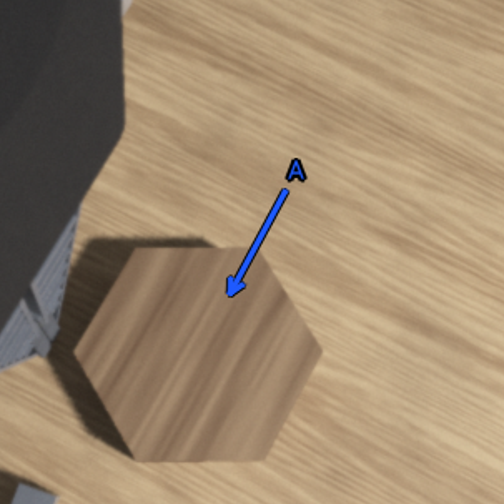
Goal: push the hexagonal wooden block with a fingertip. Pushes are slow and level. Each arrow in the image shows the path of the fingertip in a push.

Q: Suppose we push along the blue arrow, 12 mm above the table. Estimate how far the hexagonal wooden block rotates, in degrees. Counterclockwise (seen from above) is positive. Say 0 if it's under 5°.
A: 0
